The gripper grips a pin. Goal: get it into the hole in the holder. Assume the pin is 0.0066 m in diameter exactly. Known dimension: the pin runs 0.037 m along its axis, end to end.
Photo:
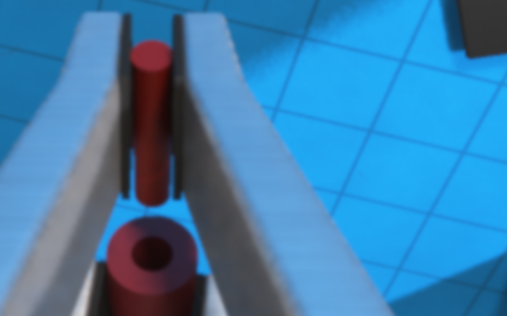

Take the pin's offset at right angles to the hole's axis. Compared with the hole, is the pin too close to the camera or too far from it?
Too far
